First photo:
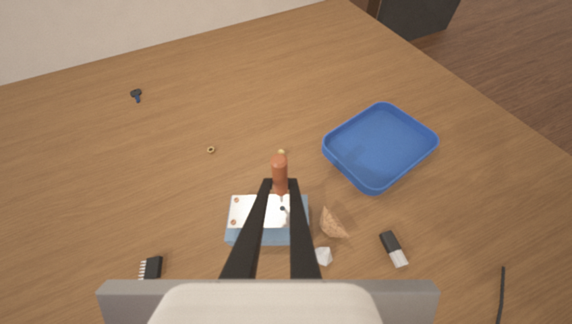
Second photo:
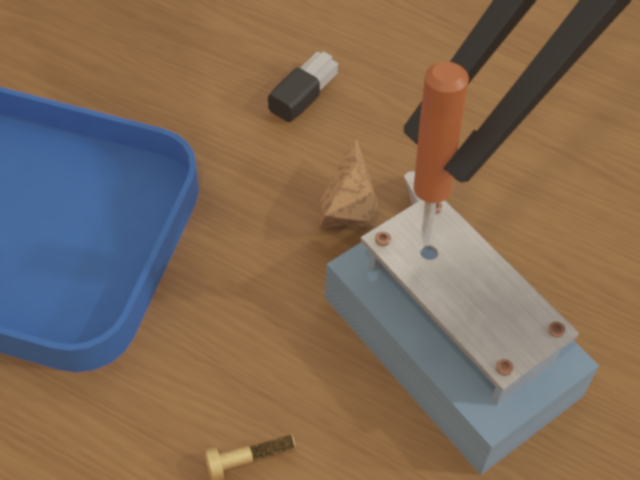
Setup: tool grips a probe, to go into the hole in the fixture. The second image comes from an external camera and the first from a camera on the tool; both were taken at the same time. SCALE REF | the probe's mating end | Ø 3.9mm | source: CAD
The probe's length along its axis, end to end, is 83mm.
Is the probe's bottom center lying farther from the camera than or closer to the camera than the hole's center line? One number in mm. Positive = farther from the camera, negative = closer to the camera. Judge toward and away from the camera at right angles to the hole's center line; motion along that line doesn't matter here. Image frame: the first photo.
3

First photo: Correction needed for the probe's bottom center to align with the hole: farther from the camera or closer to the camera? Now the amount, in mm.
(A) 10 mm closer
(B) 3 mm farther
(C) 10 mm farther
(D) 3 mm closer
D

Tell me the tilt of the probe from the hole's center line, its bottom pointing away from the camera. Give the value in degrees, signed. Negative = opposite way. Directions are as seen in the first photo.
1.1

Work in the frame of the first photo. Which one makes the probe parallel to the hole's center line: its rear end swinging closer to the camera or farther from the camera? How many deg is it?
Farther, 1.1 degrees
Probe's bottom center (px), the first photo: (281, 202)
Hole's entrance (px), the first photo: (282, 208)
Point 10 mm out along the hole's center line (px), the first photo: (281, 204)
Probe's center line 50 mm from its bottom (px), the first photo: (280, 180)
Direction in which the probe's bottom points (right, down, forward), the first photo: [0.00, 0.54, 0.84]
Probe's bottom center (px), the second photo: (425, 245)
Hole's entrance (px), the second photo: (429, 252)
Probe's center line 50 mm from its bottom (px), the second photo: (437, 148)
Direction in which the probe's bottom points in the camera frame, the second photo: [0.00, 0.61, 0.79]
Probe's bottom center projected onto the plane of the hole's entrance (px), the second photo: (422, 256)
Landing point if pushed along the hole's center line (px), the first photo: (282, 205)

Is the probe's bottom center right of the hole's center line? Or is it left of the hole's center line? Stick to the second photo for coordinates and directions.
Left

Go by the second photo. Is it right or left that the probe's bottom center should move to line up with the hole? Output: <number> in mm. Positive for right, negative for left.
2
